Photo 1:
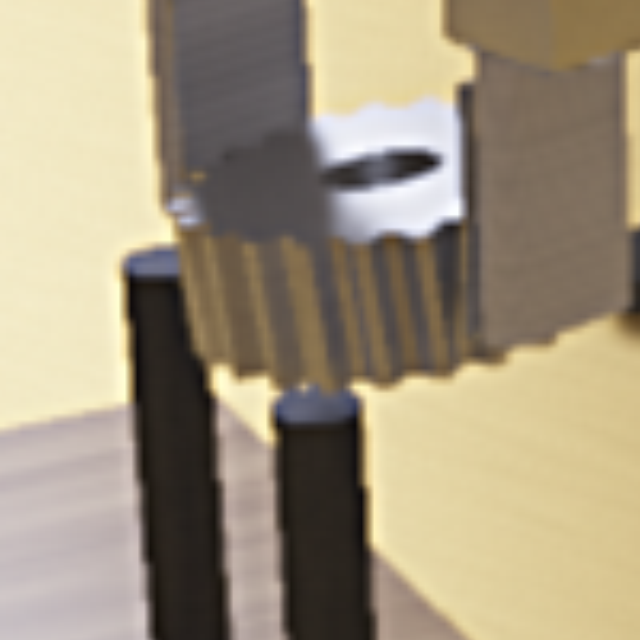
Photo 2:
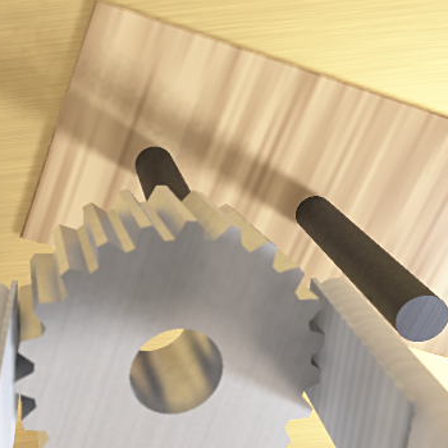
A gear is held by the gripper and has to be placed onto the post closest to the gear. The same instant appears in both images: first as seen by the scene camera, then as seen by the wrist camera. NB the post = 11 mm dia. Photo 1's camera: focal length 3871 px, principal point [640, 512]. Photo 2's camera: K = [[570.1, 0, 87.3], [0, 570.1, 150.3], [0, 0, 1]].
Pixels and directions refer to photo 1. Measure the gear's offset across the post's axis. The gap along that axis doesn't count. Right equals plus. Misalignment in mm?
10.5 mm
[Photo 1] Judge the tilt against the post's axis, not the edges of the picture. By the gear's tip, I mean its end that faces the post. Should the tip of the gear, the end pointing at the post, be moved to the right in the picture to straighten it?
No
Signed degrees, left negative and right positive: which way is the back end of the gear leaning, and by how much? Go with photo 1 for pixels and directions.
-6°
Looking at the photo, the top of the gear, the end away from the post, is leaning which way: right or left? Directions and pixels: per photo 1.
left
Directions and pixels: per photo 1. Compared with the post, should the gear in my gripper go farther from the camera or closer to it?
It should go farther from the camera.
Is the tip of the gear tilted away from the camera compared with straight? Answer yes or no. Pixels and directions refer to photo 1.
no
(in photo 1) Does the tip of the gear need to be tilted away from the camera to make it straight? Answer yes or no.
yes
